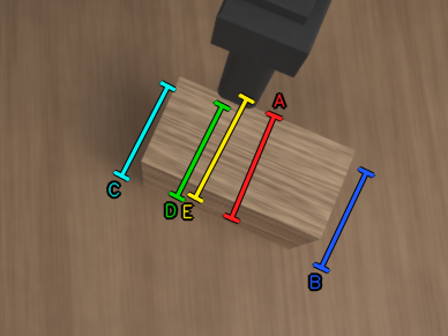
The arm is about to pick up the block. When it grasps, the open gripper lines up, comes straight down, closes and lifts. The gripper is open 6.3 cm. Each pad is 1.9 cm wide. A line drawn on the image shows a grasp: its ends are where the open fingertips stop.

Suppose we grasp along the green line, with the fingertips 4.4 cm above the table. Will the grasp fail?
No.
